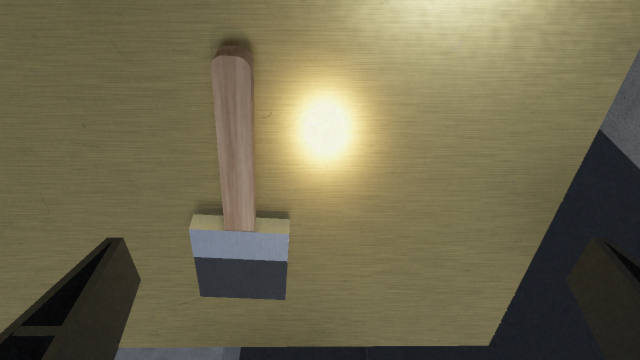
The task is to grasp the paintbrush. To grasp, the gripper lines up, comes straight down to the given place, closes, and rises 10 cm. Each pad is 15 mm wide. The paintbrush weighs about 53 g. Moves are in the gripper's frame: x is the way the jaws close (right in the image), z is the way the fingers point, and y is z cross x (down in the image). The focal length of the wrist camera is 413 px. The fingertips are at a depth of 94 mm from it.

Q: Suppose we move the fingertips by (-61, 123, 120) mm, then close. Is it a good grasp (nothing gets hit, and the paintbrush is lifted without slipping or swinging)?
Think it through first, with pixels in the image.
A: Open fingertips: (153, 238) and (313, 238)
Their height above the table: 9 mm
Way in: clear.
The fingers overlap it by 4 mm from their tips.
Width at the pads: 62 mm
Once gripped, the pads press on it head-on.
Weight: about 53 g
Center of mass: (240, 227), 7 mm horizontally from the middle of where it's gripped
The pads can hold that.
Answer: Yes.

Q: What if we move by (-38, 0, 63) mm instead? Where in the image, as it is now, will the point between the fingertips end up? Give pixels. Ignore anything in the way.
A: (231, 117)

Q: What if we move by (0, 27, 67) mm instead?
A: (339, 172)
